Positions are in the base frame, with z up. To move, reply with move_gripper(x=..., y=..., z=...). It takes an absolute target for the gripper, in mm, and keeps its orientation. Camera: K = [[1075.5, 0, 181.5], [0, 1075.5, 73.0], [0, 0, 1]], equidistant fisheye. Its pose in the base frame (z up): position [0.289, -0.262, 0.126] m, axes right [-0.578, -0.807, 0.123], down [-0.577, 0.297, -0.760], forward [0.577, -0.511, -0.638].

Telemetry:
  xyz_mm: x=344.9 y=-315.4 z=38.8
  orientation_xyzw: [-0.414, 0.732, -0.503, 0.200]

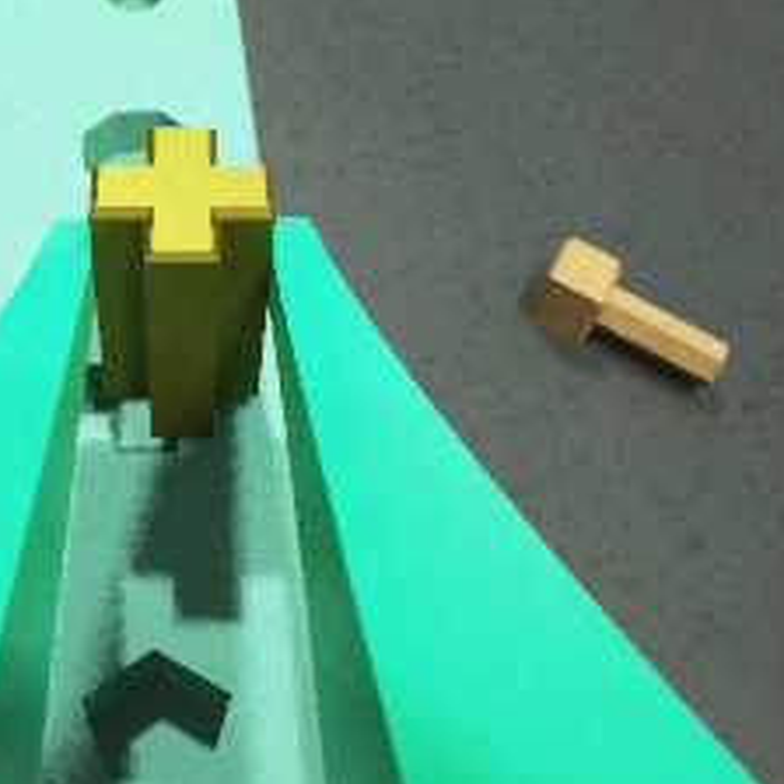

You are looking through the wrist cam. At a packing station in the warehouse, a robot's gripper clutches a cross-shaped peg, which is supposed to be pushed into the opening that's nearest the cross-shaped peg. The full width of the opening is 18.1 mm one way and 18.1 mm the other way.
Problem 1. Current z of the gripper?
38.8 mm
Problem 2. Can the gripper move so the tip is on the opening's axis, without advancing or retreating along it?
move_gripper(x=347.2, y=-311.6, z=38.2)
